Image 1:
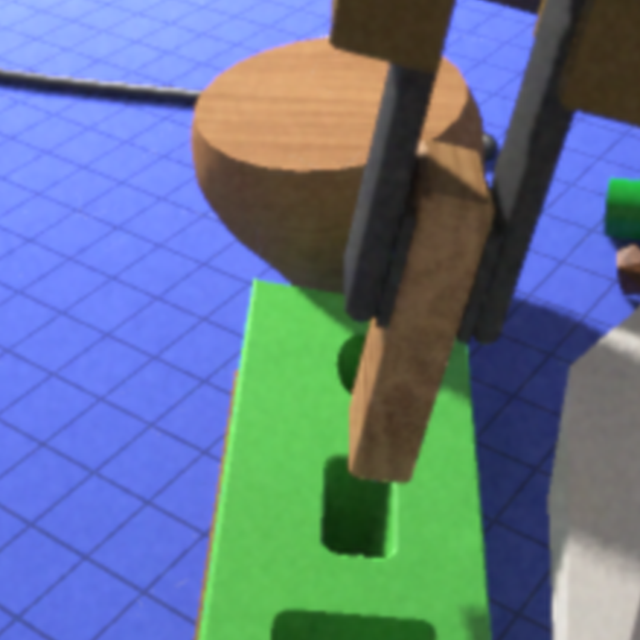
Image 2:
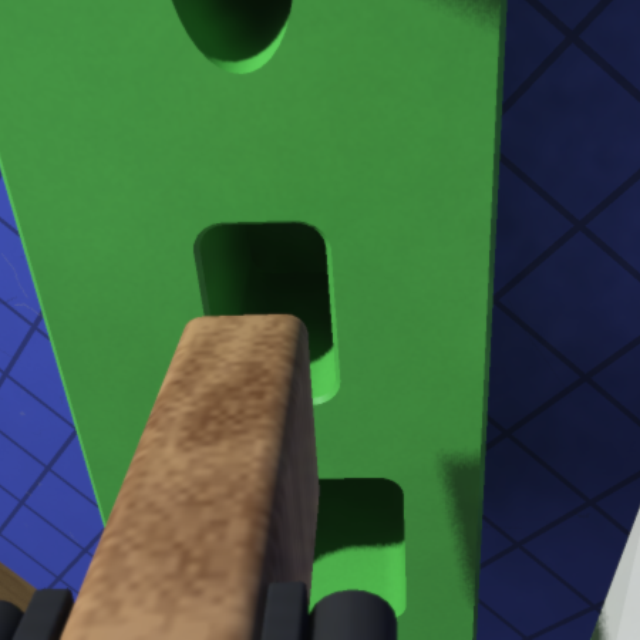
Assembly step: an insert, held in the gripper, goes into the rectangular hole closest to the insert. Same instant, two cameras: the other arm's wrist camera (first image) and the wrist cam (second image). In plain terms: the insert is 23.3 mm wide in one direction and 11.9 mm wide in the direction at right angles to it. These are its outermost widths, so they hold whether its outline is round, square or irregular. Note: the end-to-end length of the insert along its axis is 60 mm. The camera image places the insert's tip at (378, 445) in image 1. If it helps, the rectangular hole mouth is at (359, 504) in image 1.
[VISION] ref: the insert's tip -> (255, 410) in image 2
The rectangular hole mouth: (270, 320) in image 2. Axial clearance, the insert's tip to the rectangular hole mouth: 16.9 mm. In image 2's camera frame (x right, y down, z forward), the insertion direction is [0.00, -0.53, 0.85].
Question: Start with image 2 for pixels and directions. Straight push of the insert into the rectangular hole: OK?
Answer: No. Tilt the insert's back end 7° away from the viewer, pivoting on its tip. Move the insert 1.2 mm away from the viewer. Then slide it straight in.
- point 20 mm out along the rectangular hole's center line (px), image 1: (379, 439)
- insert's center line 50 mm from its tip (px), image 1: (441, 223)
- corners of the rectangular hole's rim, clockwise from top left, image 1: (327, 454), (393, 462), (394, 558), (321, 551)
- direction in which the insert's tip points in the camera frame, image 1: [-0.31, 0.79, 0.53]
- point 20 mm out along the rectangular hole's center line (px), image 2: (248, 440)
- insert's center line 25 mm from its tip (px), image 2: (215, 602)
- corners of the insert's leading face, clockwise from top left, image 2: (197, 321), (295, 318), (309, 491), (219, 493)
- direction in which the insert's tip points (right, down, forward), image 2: [-0.01, -0.42, 0.91]
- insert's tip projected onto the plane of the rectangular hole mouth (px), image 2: (273, 312)
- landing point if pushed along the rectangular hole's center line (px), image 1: (362, 500)
